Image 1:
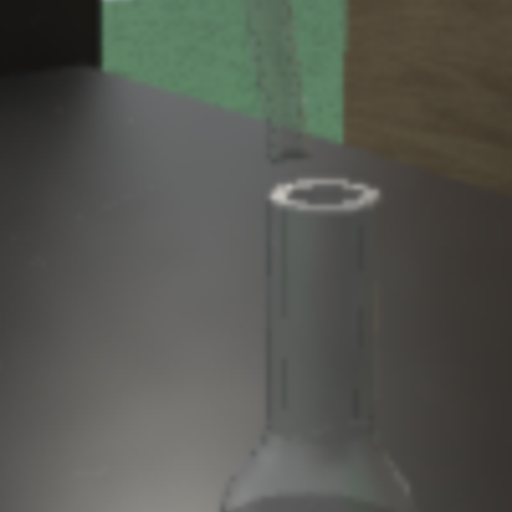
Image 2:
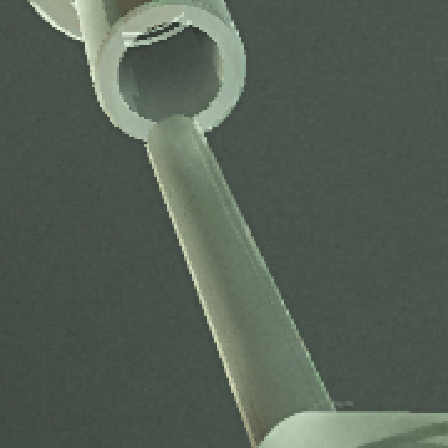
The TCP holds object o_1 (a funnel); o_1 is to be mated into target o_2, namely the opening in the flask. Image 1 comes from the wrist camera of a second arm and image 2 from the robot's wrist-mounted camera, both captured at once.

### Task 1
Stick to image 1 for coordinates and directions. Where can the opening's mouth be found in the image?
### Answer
[324, 194]
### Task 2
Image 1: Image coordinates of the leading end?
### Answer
[291, 160]
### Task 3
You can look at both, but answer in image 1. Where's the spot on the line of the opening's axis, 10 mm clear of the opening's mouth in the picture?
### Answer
[326, 114]
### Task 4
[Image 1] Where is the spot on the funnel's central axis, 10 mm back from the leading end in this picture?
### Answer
[278, 81]
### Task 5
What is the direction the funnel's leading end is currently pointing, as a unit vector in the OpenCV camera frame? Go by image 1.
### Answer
[0.23, 0.93, 0.28]
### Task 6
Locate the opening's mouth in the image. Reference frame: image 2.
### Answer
[171, 73]
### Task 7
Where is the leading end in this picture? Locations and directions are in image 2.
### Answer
[174, 141]
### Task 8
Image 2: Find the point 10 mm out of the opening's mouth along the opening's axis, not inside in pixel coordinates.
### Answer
[185, 115]
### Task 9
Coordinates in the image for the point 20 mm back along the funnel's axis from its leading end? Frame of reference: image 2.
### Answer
[228, 269]
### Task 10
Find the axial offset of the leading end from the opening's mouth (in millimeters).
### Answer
3.7 mm
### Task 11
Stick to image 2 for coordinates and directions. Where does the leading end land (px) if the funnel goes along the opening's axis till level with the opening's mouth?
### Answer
[169, 125]
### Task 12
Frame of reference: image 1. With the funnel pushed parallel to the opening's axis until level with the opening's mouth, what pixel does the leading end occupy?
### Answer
[290, 189]
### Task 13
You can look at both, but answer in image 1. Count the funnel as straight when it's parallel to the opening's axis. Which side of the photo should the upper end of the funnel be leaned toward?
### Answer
The right.
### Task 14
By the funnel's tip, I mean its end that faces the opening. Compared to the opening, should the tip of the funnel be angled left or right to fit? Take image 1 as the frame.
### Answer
Left.
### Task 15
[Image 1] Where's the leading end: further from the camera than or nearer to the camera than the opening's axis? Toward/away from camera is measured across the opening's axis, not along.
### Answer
Further
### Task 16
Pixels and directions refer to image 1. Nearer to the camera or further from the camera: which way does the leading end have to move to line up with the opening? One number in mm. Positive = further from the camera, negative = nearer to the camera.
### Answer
-2.5
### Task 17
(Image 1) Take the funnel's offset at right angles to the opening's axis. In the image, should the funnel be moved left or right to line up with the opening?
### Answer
Right
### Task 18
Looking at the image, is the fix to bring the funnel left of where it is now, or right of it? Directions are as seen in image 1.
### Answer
The fix is to bring it right.
